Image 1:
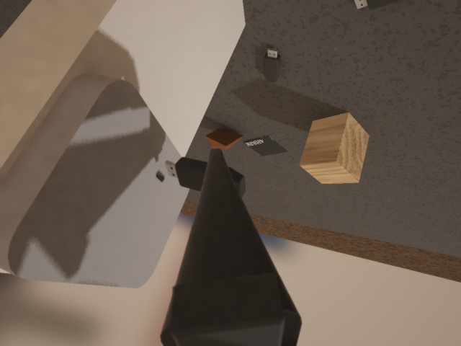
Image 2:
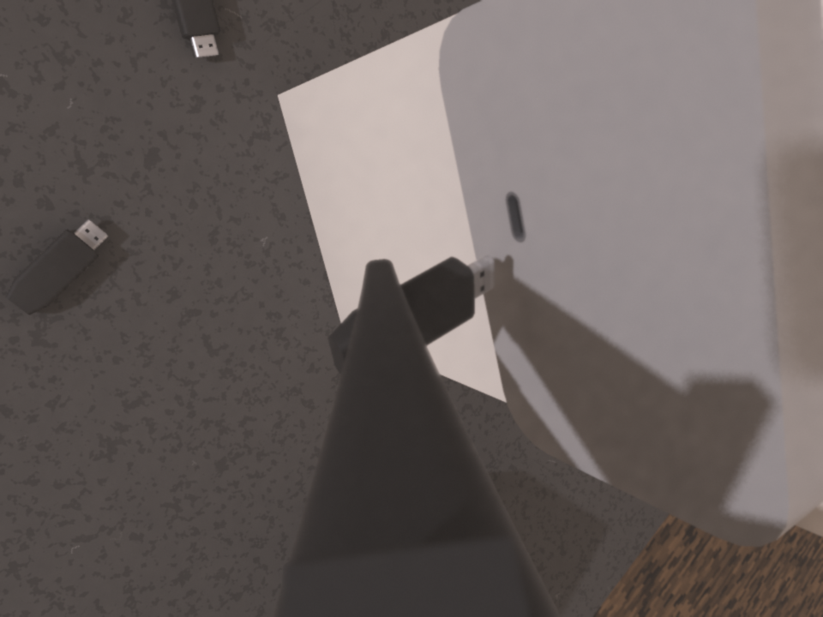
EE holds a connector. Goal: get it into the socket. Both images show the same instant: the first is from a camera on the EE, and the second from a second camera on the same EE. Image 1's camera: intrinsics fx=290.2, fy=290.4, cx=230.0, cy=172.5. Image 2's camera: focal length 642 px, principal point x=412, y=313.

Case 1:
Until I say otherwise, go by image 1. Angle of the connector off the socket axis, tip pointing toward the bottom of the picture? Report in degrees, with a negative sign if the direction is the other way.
2

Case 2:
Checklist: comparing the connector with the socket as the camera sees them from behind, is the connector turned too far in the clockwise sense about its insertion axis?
Yes

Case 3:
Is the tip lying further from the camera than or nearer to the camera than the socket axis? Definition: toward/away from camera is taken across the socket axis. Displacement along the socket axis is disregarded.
nearer

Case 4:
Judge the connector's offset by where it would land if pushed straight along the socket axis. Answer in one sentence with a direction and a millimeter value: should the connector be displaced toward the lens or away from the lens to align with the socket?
It should be displaced 8 mm away from the lens.

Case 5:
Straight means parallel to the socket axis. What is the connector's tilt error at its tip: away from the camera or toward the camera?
The tip is off by 8° away from the camera.
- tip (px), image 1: x=168, y=168
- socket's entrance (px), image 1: x=160, y=176
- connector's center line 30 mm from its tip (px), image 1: x=229, y=183
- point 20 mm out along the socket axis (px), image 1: x=198, y=188
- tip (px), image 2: x=490, y=271
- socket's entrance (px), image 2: x=515, y=217
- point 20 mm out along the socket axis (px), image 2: x=431, y=247
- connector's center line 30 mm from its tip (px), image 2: x=365, y=343
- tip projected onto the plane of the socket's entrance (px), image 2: x=516, y=260
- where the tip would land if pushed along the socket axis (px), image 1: x=154, y=164

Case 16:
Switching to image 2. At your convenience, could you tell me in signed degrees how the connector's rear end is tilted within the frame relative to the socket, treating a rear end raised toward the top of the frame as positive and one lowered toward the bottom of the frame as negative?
-8°

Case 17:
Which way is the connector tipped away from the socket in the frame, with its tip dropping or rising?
rising
